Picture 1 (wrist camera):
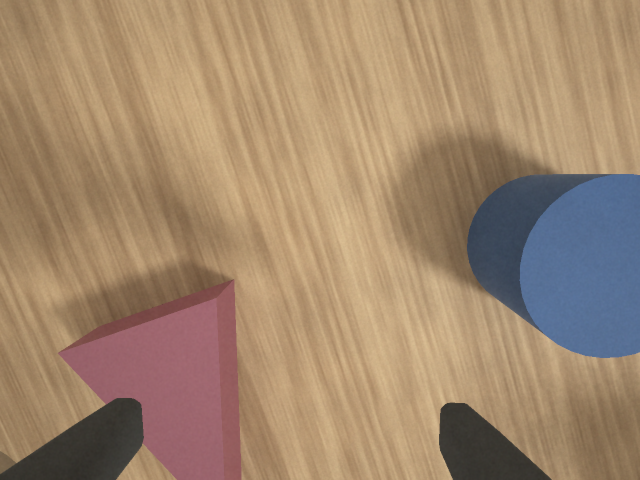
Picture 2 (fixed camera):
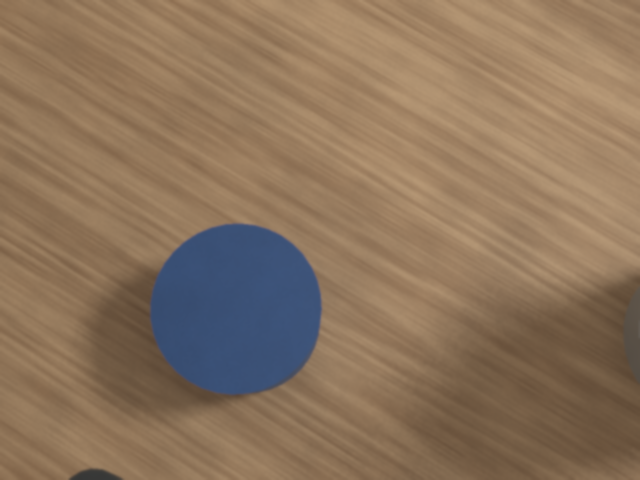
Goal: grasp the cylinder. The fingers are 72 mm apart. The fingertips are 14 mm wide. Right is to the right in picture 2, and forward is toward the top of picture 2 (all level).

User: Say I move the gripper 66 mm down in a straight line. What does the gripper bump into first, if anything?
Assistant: The triangular block
